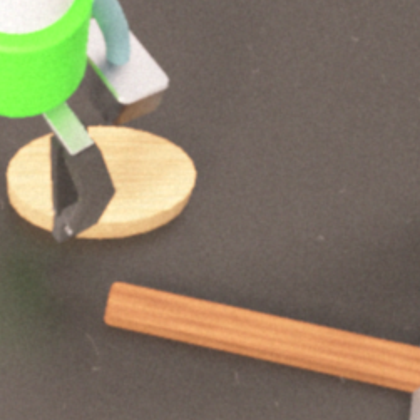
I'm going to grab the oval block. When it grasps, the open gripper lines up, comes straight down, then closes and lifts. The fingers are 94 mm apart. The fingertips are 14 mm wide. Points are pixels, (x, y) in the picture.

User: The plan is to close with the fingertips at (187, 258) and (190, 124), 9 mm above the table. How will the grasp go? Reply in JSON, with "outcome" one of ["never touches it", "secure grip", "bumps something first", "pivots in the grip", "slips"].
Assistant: {"outcome": "slips"}
